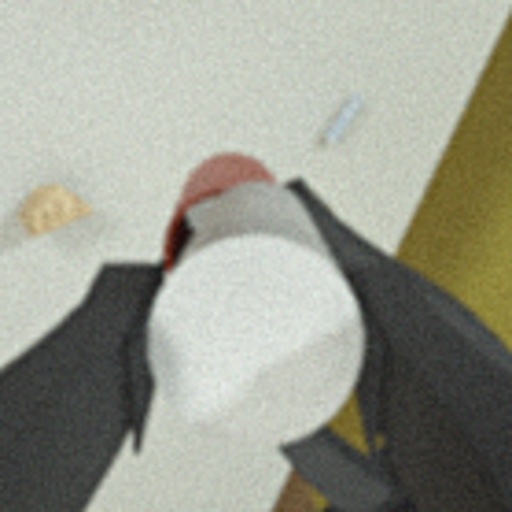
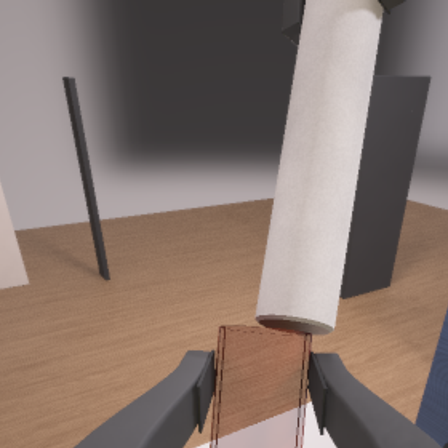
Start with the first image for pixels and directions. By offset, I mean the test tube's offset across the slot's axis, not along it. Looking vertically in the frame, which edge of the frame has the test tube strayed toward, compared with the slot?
The top edge
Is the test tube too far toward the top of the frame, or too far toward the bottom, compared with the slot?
Too far toward the top
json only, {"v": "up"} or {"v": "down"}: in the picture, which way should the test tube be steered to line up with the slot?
{"v": "down"}
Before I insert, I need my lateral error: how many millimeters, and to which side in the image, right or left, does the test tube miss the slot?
8 mm, right
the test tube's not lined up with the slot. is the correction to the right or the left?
to the left
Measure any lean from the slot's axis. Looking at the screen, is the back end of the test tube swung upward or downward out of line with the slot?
upward
